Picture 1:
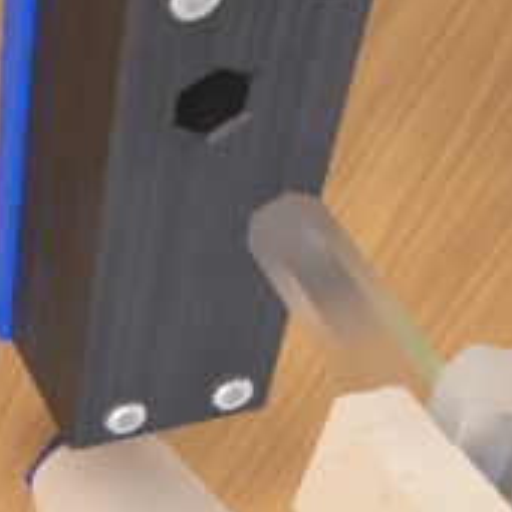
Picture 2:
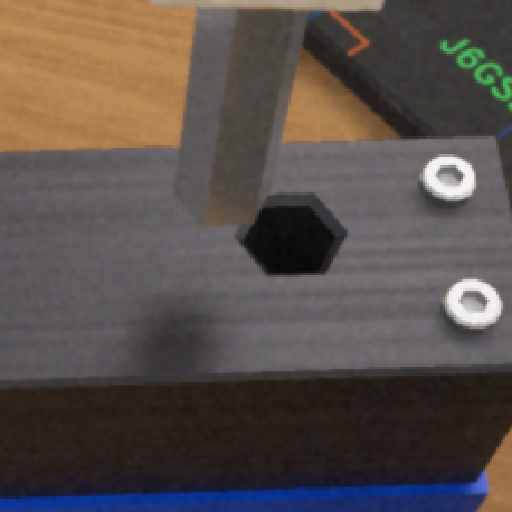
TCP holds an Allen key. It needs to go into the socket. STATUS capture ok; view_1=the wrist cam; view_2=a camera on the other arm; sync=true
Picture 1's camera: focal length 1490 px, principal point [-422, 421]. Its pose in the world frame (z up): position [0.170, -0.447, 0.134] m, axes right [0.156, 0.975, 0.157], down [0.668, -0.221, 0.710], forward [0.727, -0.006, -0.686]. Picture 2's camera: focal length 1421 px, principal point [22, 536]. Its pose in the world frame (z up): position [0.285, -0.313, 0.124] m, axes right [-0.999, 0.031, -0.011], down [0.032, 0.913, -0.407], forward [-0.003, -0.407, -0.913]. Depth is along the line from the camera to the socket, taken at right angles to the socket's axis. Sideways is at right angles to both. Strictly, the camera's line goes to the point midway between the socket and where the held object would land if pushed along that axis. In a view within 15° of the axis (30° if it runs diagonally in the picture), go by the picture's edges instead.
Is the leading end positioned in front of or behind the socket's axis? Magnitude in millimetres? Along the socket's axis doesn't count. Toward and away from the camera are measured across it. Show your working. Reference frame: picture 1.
Picture 1: leading end at [281, 218], socket at [216, 106]
Picture 2: leading end at [222, 195], socket at [291, 234]
Let g be the gap along the axis, d the offset away from picture 1's camera, and s the offset to the right in picture 1
s ≈ -1.6 mm
In picture 1 it looks 12.0 mm out along the axis: 0.72 g + 0.69 d = 12.0
In picture 2 it looks 1.6 mm out along the axis: 0.6 g - 0.64 d - 0.48 s = 1.6
Solving: g = 9.4 mm, d = 7.5 mm
Answer: 7.5 mm behind

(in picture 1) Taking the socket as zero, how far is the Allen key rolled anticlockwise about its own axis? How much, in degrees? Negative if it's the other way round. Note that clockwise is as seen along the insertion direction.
+2

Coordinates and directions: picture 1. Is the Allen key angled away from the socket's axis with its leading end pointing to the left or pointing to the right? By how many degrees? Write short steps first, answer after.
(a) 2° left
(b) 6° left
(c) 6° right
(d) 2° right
Leading end at [281, 218]
20 mm back along its center line: [386, 368]
If it were straight, that would be at [396, 366]
The difference has a component of 9.4 px to the left
At about 13.17 px/mm, that's 9.4 / 13.17 = 0.7 mm
Its tail end leans asin(0.7 / 20) = 2° that way, so its leading end points to the right
Answer: d

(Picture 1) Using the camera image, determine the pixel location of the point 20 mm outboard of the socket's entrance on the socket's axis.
[322, 239]

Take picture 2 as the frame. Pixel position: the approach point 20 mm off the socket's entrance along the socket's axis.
[337, 62]

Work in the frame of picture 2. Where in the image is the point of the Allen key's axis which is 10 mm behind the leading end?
[237, 100]

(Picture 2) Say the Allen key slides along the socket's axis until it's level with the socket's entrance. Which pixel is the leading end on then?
[208, 267]

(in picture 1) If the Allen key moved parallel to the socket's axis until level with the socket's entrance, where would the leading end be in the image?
[234, 159]

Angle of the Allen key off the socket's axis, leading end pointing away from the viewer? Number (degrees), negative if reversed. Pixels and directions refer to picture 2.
-2

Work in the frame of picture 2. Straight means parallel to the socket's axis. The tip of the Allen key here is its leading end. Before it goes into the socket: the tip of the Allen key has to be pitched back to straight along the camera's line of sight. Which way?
Away from the lens
